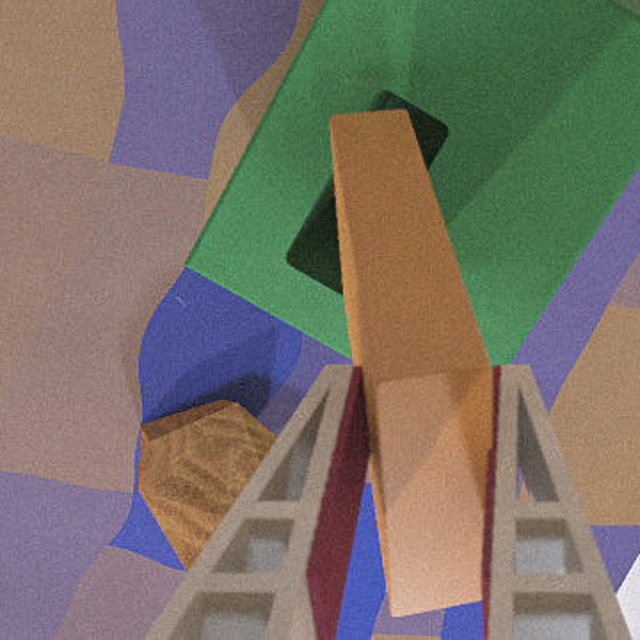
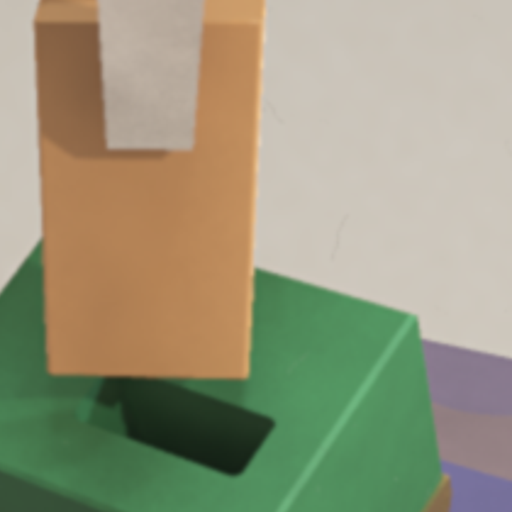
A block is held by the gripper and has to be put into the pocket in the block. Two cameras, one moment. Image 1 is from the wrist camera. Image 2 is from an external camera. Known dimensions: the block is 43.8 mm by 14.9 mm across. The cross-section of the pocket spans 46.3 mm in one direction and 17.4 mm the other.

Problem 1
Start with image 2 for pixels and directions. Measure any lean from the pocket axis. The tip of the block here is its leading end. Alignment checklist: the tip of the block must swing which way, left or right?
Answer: right
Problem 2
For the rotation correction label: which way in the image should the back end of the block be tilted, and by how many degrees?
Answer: Left, 17°
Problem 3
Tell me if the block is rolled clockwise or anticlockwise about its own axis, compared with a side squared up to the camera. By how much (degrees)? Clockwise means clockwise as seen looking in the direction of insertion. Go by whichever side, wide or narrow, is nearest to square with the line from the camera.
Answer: clockwise, 4°
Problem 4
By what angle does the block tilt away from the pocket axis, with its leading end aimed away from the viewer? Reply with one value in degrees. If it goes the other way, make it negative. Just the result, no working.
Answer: -14
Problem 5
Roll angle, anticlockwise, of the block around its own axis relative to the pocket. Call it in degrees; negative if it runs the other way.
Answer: 31
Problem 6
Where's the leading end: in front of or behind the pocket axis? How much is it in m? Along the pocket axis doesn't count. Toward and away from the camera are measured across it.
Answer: behind, 0.0057 m
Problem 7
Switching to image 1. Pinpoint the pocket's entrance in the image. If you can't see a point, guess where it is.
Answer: [365, 196]
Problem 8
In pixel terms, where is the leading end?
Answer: [374, 210]
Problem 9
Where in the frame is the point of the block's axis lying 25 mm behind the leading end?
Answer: [390, 280]
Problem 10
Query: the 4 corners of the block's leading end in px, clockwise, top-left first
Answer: [328, 114], [407, 108], [415, 295], [344, 304]
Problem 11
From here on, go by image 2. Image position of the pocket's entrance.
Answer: [172, 418]
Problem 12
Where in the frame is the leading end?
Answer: [149, 358]
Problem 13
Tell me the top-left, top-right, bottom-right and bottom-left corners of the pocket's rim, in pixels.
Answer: [110, 361], [279, 420], [238, 479], [69, 417]
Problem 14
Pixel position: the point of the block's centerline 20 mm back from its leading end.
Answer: [149, 277]
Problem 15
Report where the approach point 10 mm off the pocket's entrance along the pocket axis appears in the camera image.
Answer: [162, 390]
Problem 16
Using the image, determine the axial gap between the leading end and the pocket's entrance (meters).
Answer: 0.0150 m
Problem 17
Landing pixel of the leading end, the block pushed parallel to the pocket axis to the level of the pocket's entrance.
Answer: [163, 401]
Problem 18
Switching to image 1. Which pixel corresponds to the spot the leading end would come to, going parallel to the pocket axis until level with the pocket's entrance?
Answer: [389, 187]
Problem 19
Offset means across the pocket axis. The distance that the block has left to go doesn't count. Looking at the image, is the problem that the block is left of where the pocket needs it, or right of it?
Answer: It's right of it.
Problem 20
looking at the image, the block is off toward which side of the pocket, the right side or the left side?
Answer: the right side
